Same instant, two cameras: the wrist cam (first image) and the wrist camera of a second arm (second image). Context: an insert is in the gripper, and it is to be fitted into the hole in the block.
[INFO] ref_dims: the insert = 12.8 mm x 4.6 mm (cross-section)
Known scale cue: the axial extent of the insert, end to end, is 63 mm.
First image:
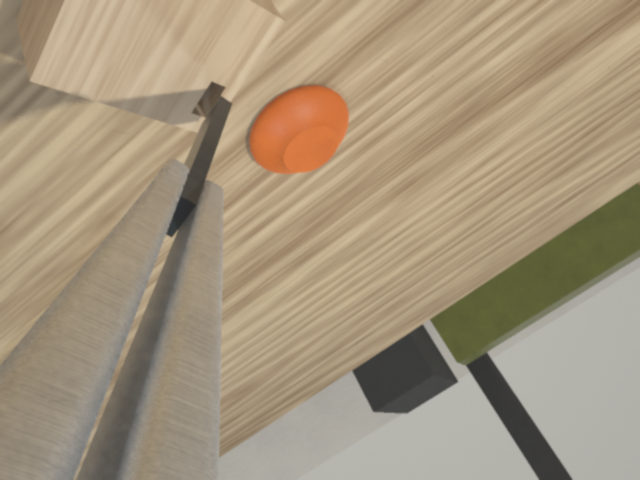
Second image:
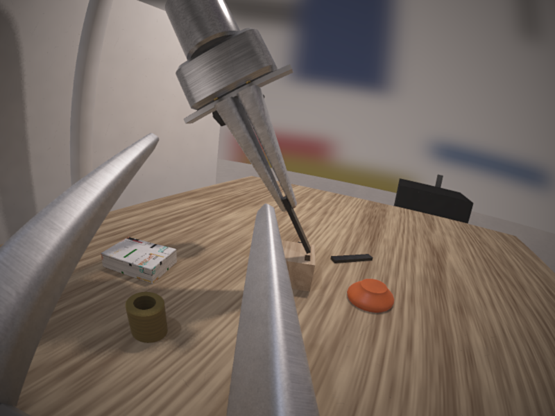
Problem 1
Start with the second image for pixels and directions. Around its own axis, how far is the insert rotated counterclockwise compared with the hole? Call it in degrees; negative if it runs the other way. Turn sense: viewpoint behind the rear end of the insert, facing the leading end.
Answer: 0
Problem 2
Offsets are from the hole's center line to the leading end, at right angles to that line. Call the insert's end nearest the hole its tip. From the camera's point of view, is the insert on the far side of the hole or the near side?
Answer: The far side
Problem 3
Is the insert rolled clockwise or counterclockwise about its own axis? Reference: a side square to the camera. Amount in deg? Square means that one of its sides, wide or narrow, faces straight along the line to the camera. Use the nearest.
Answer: Hard to tell from this view: somewhere between 22 degrees clockwise and 17 degrees counterclockwise. I'd look again from closer, or from another side.
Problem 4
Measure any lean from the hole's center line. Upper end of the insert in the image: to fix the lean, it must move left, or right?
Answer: right
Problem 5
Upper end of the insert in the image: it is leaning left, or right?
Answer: left
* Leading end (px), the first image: [217, 113]
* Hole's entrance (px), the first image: [208, 100]
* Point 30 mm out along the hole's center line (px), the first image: [237, 157]
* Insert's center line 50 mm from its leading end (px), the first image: [186, 190]
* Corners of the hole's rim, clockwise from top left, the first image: [211, 81], [226, 87], [205, 117], [191, 113]
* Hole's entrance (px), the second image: [307, 257]
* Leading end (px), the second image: [308, 250]
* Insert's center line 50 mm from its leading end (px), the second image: [289, 208]
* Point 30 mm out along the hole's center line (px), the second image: [312, 231]
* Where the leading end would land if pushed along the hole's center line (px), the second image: [307, 257]
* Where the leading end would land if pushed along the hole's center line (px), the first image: [209, 98]
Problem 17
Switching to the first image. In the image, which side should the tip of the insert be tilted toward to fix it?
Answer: Left
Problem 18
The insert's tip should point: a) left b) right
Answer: a
